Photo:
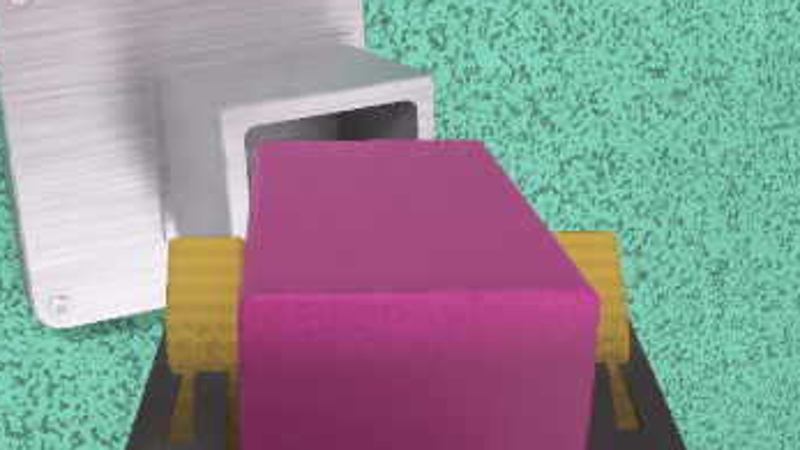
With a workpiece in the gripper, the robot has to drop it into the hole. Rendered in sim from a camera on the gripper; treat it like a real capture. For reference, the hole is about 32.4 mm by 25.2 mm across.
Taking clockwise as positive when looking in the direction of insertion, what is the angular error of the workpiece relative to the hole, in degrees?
4°

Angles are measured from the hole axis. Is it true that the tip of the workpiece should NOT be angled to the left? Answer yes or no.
no

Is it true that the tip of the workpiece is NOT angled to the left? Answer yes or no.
yes

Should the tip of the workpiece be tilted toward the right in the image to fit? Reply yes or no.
no

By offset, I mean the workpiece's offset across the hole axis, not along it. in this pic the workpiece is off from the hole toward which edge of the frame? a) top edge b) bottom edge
a

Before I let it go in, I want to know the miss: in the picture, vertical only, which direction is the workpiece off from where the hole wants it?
Up

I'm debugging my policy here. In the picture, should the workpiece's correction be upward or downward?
Downward

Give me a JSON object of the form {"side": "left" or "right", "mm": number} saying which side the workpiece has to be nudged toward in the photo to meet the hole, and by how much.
{"side": "right", "mm": 12.2}
